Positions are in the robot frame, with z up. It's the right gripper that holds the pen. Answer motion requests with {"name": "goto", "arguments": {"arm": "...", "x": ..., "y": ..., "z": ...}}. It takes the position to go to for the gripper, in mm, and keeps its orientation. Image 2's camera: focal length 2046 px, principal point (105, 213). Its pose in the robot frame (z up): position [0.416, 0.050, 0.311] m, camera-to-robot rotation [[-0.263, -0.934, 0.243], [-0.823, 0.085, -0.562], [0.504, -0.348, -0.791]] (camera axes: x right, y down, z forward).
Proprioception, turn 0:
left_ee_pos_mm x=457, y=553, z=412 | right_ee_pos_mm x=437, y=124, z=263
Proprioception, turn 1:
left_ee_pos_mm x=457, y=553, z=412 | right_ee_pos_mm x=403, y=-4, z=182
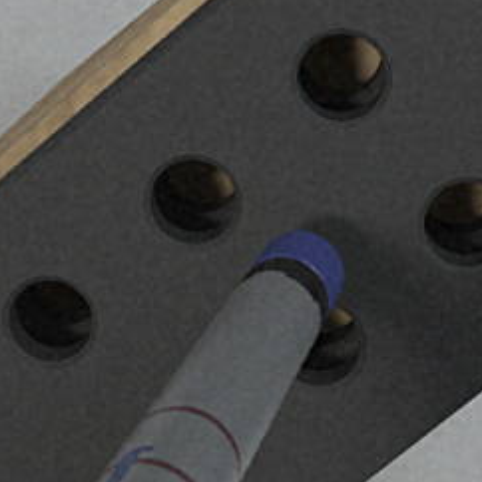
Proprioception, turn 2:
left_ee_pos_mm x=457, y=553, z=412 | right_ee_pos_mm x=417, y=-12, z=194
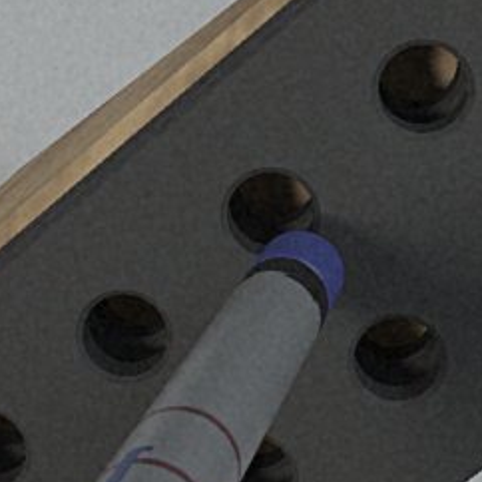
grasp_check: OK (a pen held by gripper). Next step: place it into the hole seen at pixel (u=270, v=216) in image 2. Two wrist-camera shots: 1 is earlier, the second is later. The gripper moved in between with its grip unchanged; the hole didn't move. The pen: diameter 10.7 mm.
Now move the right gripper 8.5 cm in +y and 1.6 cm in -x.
{"name": "goto", "arguments": {"arm": "right", "x": 401, "y": 73, "z": 194}}
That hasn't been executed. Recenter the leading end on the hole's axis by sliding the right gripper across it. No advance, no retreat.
{"name": "goto", "arguments": {"arm": "right", "x": 422, "y": -9, "z": 194}}
